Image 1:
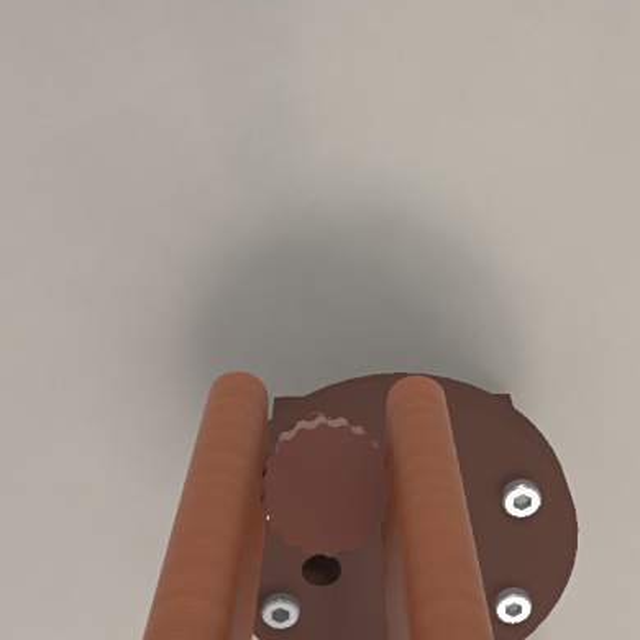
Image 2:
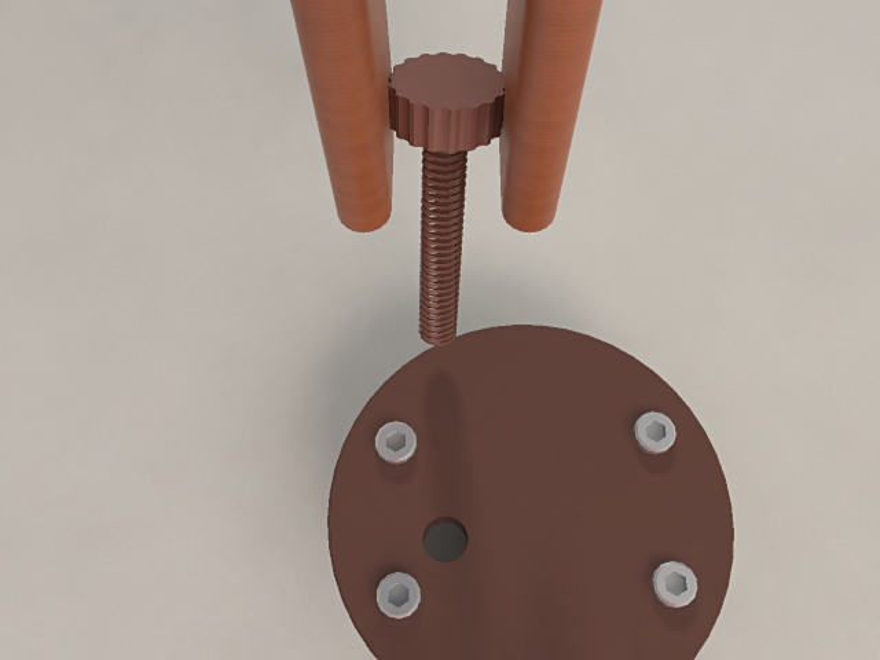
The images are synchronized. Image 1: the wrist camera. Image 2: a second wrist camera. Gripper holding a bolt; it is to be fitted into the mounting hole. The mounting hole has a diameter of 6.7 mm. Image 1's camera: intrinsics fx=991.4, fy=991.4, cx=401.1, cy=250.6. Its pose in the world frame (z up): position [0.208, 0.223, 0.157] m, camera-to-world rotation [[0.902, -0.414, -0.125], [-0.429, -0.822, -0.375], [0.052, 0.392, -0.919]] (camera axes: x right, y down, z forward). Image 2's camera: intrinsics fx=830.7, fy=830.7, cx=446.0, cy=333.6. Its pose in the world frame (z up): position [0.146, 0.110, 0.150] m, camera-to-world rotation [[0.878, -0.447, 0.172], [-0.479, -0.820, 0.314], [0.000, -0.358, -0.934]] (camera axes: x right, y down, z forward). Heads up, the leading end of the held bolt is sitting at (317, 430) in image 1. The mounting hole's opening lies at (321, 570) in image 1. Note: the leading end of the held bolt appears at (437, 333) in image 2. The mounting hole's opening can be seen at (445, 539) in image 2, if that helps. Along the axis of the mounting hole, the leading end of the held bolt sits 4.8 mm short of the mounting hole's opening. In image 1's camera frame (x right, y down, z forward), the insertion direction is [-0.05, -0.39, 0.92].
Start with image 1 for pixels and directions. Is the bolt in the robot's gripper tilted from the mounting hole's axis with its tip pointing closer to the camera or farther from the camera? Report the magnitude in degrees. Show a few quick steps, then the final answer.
If it were straight, the bolt would be seen about 33° from end-on
It's seen about 9° from end-on
Its tail end leans 33 - 9 = 24° closer to the camera, so its tip points farther from the camera
Answer: farther, 24°
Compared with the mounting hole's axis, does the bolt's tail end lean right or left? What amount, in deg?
right, 2°
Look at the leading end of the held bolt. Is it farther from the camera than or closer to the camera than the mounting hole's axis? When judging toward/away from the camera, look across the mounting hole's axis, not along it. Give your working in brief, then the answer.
Tip at (317, 430), mounting hole at (321, 570)
Gap along the axis ≈ 4.8 mm
Pushed straight in, it lands at (318, 413)
Its miss has a component of 156.6 px closer to the camera
Scale that way ≈ 5.13 px/mm
Offset = 156.6 / 5.13 = 30.5 mm
Answer: closer
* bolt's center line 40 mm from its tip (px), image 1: (325, 485)
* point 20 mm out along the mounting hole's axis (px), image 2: (445, 518)
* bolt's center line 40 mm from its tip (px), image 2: (447, 96)
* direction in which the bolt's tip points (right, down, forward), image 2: [-0.04, 0.72, 0.70]
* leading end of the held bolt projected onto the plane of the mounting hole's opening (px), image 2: (437, 344)
